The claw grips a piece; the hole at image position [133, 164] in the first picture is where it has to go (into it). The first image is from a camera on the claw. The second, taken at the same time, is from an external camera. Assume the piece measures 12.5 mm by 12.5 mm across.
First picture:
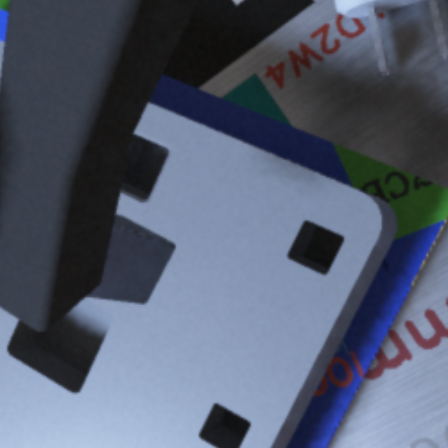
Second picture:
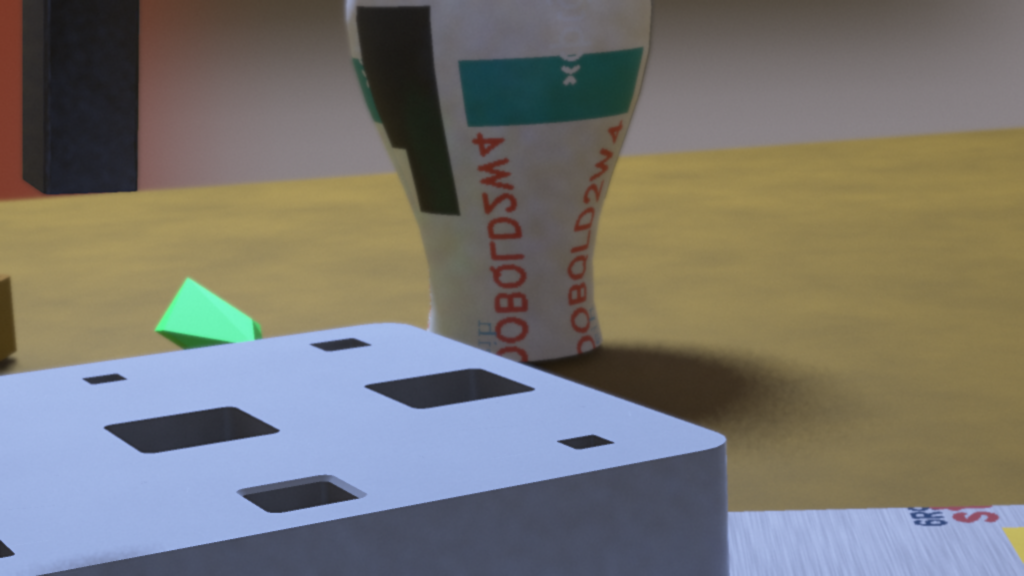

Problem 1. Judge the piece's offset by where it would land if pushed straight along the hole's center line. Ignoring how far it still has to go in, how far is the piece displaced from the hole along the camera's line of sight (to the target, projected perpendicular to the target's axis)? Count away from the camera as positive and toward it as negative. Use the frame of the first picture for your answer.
-18 mm
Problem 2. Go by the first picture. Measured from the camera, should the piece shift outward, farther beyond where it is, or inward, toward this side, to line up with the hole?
Outward
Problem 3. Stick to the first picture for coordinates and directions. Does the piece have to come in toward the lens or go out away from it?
out
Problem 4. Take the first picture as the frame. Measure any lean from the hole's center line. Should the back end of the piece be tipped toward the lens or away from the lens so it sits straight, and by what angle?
Toward the lens, 2°
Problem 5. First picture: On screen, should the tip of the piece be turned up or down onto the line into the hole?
up
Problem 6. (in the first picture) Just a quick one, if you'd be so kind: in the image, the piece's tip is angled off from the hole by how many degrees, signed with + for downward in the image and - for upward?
+6°
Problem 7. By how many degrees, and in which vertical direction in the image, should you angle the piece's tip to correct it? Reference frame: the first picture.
6° up
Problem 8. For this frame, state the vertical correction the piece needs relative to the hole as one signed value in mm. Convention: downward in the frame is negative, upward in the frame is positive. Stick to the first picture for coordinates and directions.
+19 mm
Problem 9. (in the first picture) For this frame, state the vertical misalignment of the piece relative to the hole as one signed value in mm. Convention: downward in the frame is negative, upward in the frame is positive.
-19 mm
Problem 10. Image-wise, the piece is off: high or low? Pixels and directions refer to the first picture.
Low
